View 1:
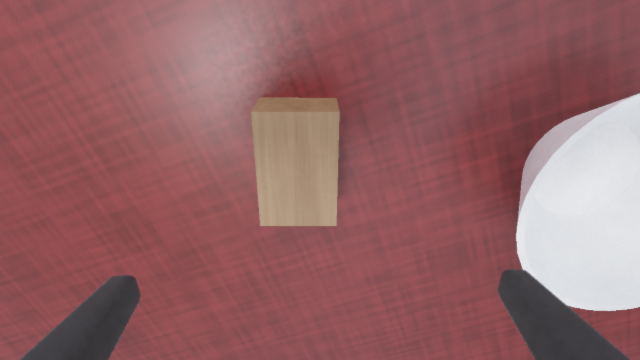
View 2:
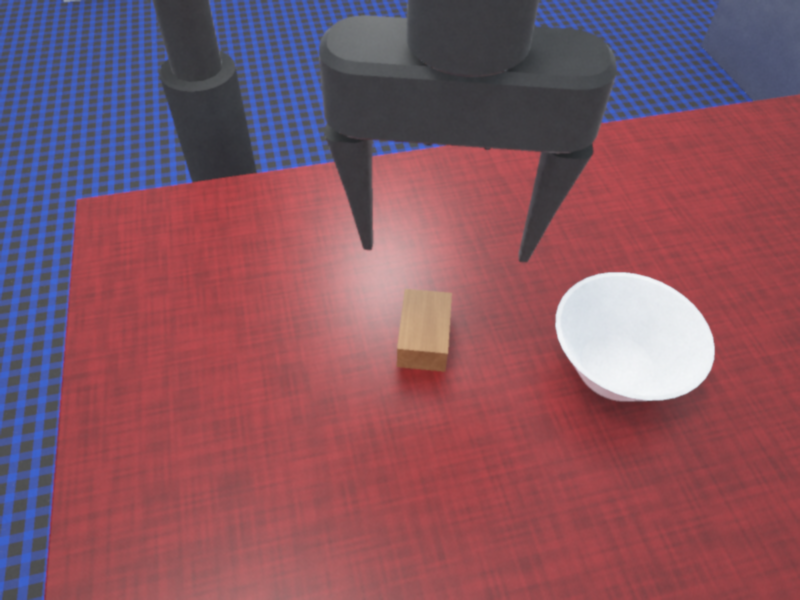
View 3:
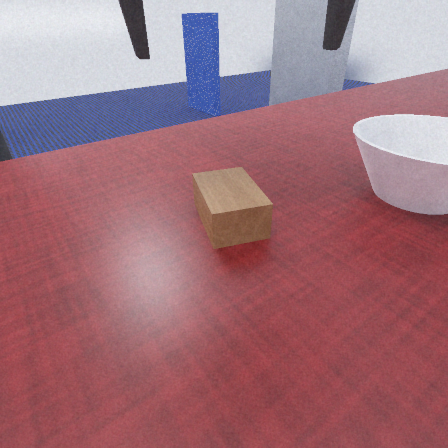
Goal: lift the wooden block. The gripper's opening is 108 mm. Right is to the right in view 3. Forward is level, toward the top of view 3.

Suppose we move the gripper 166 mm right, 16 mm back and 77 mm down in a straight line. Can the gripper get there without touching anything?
No.
